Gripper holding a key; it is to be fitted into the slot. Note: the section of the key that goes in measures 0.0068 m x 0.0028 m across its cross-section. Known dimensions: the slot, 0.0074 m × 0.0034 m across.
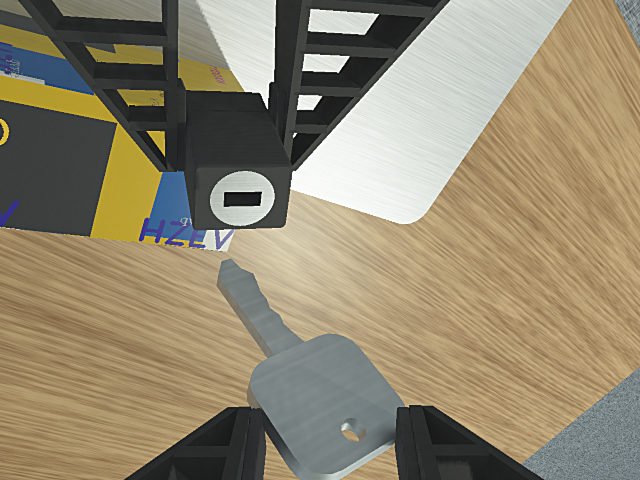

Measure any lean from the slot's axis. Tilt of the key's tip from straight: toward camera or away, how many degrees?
Toward, 15°
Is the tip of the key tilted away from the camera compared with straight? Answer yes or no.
no
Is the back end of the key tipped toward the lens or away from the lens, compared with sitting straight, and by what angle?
Away from the lens, 15°
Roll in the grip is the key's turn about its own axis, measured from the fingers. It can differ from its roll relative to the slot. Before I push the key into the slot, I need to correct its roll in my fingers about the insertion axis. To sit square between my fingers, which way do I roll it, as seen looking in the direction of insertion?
Counterclockwise
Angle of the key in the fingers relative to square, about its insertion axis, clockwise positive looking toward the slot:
+18°
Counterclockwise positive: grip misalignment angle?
-18°
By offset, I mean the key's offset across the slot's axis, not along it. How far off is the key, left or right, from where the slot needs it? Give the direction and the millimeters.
6 mm left
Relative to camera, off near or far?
Far
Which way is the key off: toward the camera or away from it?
Away from the camera, 7 mm.
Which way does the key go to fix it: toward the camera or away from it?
Toward the camera, 7 mm.
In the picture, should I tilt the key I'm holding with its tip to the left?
No
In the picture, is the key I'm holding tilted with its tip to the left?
Yes
